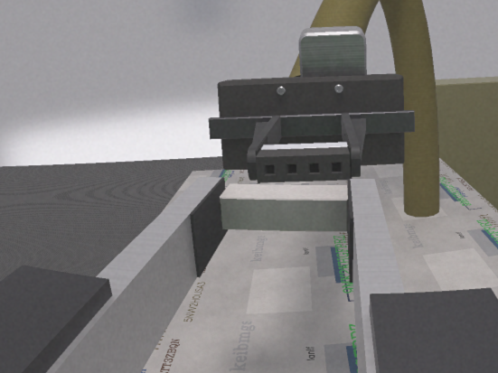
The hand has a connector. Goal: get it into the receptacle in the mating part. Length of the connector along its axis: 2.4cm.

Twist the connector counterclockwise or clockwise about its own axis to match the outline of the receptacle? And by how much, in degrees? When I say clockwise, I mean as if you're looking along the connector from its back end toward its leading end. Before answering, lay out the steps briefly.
Across its leading end, its midline runs from (250, 186) to (335, 187)
Matched to the receptacle, that would run from (250, 187) to (335, 186)
So it's rolled about 2° clockwise
Answer: Counterclockwise, 2 deg
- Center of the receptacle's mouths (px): (302, 168)
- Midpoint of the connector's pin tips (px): (292, 187)
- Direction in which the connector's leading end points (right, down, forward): [0.00, -0.14, 0.99]
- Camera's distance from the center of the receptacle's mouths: 16.3 cm
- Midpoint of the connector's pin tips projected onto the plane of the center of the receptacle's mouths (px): (296, 168)
